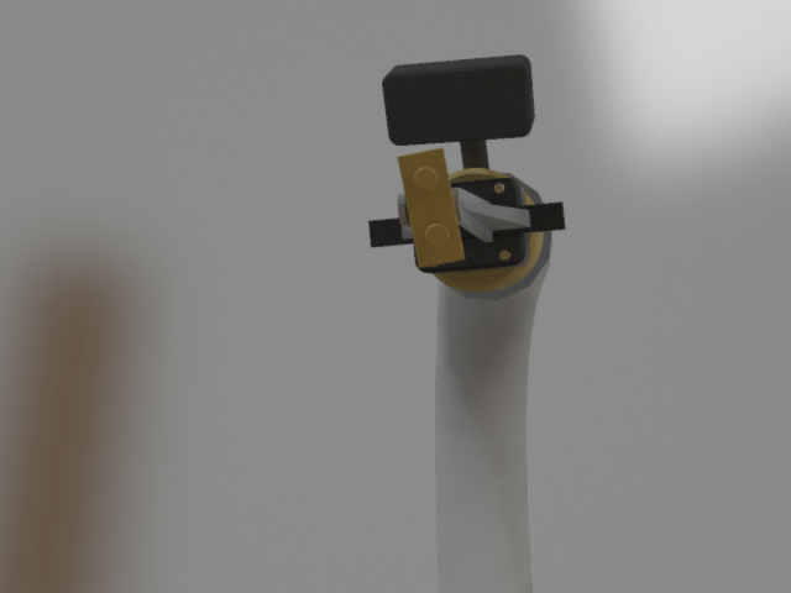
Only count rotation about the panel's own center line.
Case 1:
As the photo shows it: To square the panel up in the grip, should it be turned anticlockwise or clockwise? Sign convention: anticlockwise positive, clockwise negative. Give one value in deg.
-6
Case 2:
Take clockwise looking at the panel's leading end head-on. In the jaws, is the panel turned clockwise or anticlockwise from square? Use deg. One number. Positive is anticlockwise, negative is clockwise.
6
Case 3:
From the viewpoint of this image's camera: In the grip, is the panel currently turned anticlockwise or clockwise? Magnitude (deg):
Anticlockwise, 6°
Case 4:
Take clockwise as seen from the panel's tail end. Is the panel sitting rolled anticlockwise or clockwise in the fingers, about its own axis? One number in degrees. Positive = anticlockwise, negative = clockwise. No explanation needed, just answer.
-6
